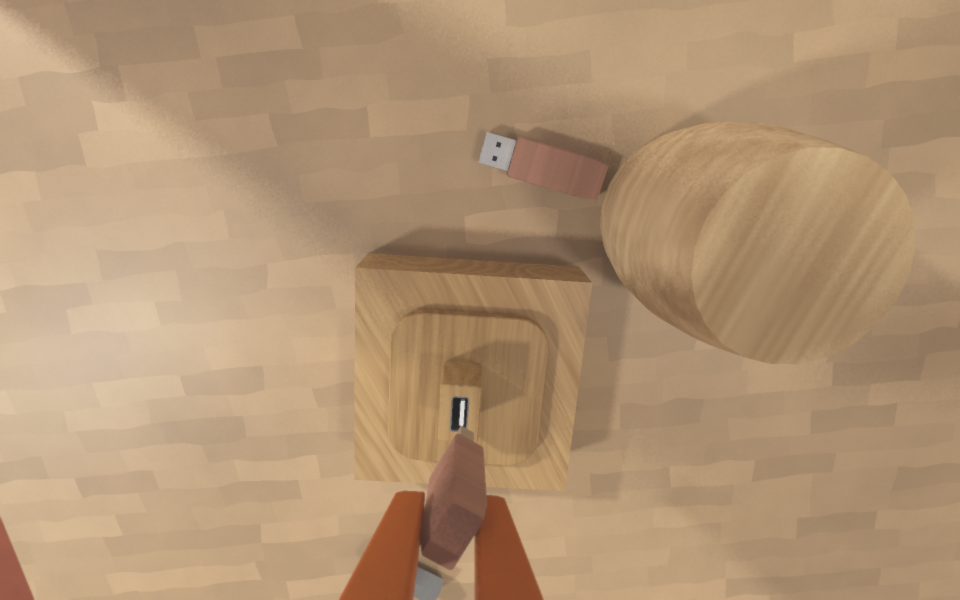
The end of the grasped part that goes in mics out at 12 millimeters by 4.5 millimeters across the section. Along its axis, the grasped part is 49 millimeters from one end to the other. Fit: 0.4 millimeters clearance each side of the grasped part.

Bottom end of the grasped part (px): [457, 445]
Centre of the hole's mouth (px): [459, 414]
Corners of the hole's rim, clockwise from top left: [452, 397], [468, 398], [465, 431], [450, 430]
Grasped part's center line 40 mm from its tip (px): [453, 515]
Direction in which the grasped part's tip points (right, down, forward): [-0.01, -0.14, 0.99]
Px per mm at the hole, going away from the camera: 2.6
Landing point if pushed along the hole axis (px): [459, 401]
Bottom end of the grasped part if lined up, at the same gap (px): [457, 460]
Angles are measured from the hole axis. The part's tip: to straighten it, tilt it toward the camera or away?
Toward, by 9°.
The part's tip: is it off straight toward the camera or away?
Away, by 9°.
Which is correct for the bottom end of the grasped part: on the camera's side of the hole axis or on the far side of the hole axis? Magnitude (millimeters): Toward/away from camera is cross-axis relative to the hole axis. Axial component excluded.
Camera's side, 5 mm
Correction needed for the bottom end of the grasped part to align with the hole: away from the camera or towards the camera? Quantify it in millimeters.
Away, 5 mm
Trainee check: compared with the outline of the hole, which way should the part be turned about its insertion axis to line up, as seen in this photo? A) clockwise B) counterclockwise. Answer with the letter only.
B
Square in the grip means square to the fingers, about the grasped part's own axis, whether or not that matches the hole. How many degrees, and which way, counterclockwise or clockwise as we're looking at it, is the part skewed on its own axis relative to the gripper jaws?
27 degrees clockwise
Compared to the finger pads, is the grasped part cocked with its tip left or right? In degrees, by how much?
0°
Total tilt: 9°
